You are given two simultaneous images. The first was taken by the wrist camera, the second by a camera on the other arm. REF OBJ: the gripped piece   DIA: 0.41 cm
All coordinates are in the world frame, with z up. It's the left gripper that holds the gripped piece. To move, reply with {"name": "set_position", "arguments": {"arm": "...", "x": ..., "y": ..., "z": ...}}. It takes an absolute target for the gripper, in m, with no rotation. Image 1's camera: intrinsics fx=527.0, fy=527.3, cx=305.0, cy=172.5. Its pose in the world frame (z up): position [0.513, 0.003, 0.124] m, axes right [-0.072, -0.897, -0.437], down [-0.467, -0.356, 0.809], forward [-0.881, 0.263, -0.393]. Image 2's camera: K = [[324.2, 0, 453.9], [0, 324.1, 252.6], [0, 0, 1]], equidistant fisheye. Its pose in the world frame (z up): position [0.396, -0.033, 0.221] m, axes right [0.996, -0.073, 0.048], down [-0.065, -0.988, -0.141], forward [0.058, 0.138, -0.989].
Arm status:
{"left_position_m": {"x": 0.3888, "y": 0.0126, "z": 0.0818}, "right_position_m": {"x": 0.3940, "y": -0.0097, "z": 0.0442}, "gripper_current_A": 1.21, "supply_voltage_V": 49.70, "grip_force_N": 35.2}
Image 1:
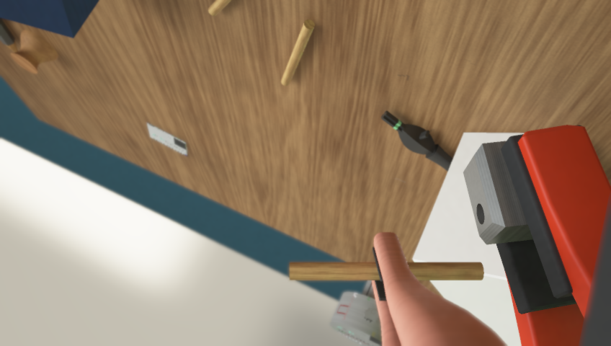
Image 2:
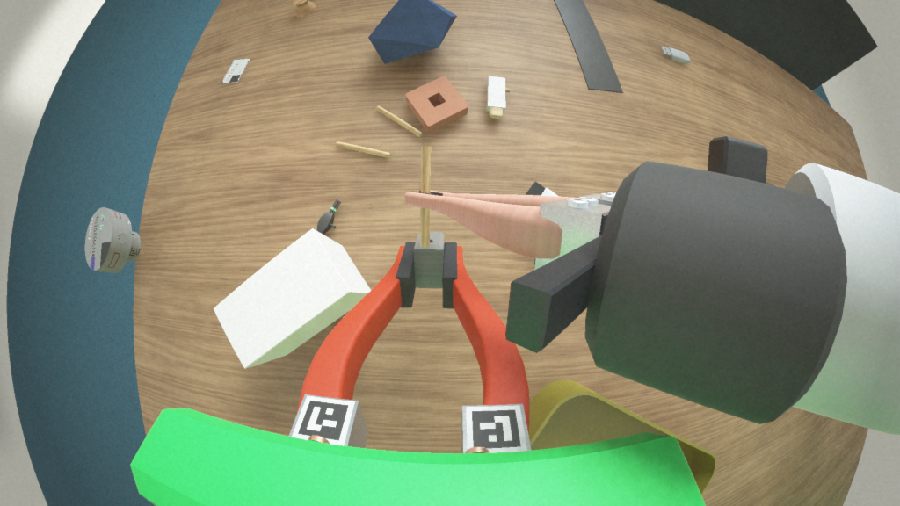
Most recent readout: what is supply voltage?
49.70 V
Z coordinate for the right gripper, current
0.0442
